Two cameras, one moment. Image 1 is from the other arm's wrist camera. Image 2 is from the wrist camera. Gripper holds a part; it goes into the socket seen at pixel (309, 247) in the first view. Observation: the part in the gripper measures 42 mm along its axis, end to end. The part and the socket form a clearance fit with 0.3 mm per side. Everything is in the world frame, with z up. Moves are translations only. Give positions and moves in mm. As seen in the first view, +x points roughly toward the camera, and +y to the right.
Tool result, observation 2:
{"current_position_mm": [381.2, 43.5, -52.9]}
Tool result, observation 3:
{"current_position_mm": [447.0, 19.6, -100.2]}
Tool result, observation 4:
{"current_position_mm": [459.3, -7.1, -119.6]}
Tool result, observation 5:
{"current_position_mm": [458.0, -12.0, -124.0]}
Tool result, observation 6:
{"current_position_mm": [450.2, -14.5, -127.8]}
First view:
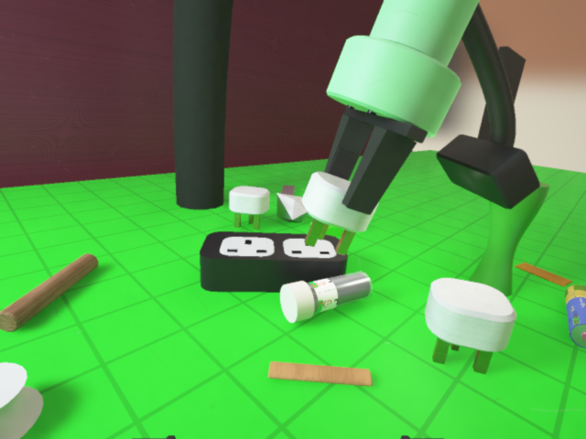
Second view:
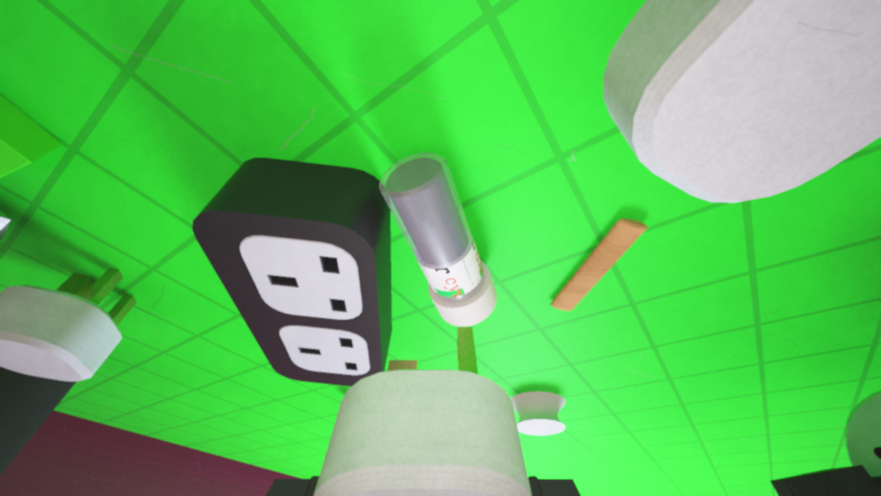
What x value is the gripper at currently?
450.2

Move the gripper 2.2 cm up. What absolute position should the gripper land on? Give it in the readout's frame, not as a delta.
[450.2, -14.5, -105.8]

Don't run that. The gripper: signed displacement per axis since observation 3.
[3.2, -34.1, -27.6]
